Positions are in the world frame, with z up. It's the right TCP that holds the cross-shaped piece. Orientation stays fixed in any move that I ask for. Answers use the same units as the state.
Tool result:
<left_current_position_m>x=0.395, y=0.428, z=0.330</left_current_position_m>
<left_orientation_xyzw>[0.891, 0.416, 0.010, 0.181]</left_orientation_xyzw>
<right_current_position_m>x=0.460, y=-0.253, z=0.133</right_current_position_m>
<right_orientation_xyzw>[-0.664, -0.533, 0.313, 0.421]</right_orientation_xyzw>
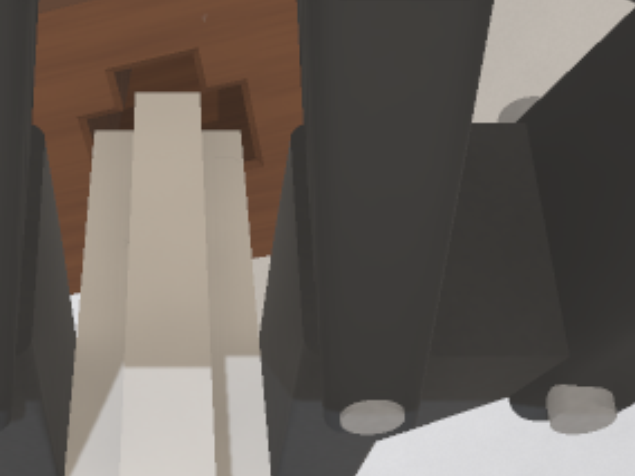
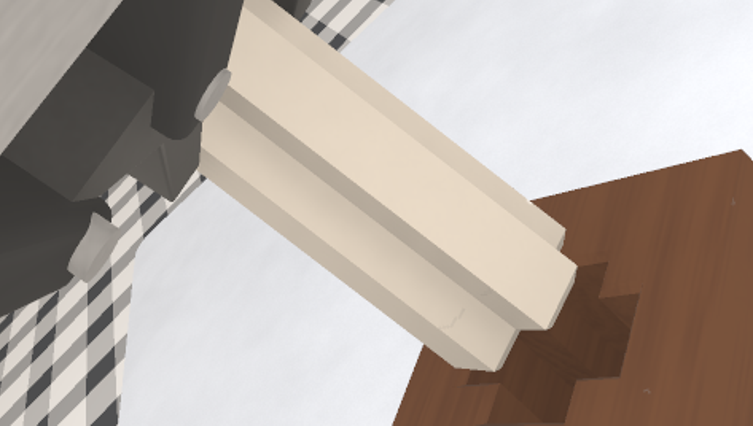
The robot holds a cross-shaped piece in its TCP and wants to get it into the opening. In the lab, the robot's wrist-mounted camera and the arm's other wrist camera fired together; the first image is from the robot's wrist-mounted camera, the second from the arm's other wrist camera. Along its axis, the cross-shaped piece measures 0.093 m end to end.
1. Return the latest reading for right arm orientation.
[-0.664, -0.533, 0.313, 0.421]
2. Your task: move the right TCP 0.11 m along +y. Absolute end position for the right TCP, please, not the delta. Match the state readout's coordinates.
x=0.460, y=-0.143, z=0.133
